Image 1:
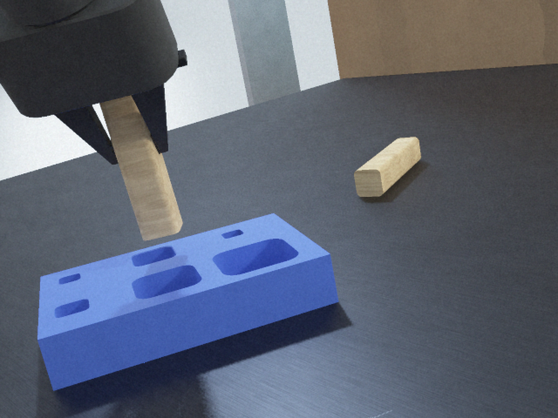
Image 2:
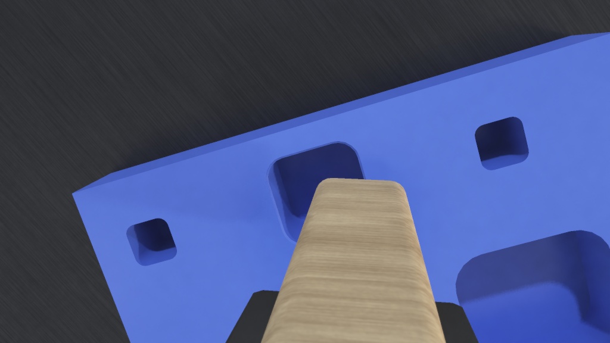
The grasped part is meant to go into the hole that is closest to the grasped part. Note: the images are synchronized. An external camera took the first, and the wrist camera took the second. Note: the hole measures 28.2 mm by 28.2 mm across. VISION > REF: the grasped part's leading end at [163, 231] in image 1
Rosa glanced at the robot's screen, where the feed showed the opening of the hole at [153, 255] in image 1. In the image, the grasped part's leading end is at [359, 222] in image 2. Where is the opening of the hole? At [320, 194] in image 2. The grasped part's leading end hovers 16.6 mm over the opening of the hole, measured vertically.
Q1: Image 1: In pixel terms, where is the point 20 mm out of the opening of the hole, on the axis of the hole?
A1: [146, 227]
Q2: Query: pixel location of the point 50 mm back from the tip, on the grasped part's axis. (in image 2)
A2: [355, 304]
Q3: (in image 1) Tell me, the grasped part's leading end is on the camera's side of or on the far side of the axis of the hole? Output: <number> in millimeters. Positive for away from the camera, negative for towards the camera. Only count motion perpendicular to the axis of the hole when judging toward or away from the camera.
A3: -6
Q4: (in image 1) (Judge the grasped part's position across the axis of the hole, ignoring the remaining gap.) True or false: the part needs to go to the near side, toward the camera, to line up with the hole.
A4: False
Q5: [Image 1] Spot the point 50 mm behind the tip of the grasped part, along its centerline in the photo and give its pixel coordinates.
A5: [140, 159]
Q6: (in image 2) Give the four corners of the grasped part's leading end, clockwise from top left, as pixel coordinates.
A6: [315, 177], [407, 181], [401, 267], [313, 261]
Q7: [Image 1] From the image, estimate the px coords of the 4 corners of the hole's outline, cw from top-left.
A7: [130, 255], [170, 244], [177, 255], [135, 267]
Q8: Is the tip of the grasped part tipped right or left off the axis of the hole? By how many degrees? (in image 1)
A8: Right, 3°
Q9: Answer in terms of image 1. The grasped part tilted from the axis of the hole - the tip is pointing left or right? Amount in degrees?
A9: Right, 3°
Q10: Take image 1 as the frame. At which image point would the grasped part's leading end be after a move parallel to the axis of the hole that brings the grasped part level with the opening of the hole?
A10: [169, 254]
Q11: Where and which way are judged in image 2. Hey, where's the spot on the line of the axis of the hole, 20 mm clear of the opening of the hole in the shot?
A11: [318, 213]
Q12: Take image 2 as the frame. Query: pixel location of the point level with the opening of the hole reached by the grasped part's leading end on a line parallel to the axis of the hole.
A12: [356, 206]
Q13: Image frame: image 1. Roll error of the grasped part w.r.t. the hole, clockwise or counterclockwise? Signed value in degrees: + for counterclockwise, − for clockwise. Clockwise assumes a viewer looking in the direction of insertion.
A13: -18
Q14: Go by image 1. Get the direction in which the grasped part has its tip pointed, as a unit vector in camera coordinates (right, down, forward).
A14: [0.24, 0.93, 0.29]
